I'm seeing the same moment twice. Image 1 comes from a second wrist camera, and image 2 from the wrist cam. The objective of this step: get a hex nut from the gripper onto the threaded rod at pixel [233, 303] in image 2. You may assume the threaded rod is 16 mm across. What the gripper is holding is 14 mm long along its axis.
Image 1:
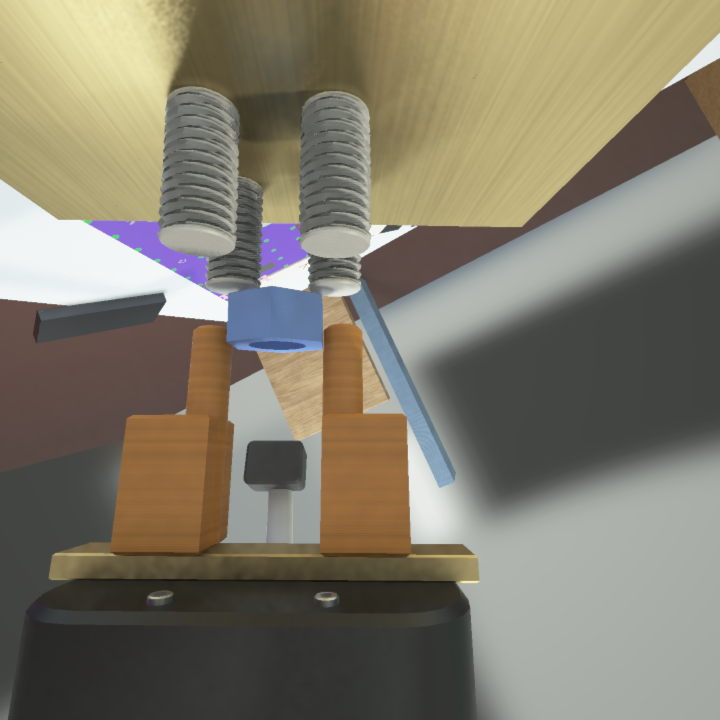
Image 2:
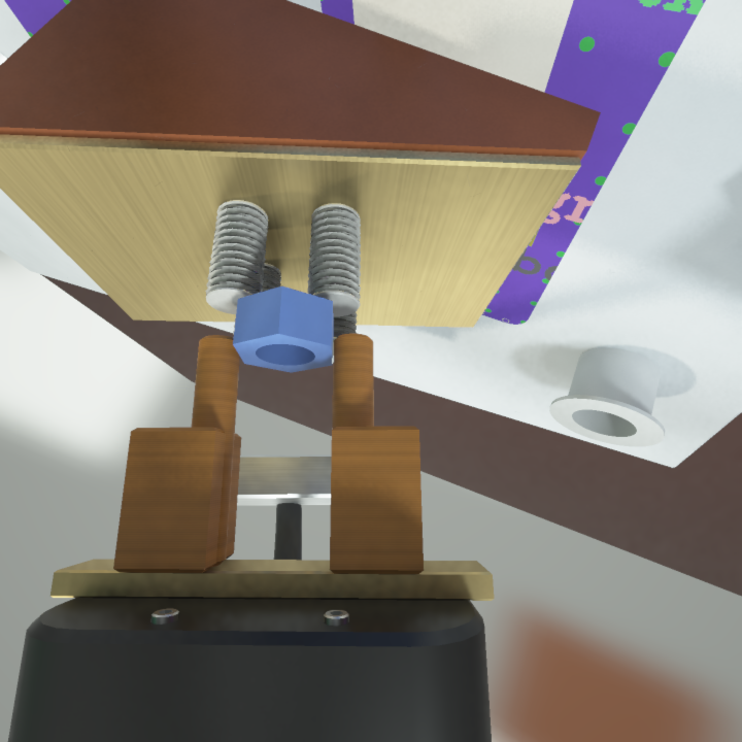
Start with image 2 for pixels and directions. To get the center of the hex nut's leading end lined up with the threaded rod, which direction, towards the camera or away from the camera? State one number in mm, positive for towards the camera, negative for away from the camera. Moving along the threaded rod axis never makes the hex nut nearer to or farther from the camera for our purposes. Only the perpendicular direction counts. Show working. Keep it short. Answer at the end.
Image 2: leading end at (288, 311), threaded rod at (233, 303)
Image 1: leading end at (278, 299), threaded rod at (334, 289)
Let g be the gap along the axis, d the offset away from image 2's camera, and s the offset to the right in image 2
s ≈ 15.7 mm
In image 2 it looks -0.1 mm out along the axis: 0.89 g + 0.45 d - 0.03 s = -0.1
In image 1 it looks 3.0 mm out along the axis: 0.96 g - 0.27 d - 0.06 s = 3.0
Solving: g = 2.8 mm, d = -4.7 mm
=> -4.7
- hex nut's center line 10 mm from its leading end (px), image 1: (277, 333)
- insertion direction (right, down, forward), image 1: [-0.01, -0.99, 0.14]
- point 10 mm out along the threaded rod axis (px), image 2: (229, 335)
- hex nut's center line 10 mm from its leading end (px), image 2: (286, 343)
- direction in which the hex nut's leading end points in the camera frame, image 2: [0.00, -0.94, 0.35]
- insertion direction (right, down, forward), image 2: [0.00, -0.94, 0.35]
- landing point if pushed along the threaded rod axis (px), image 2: (289, 302)
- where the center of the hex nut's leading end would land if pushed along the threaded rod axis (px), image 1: (278, 290)
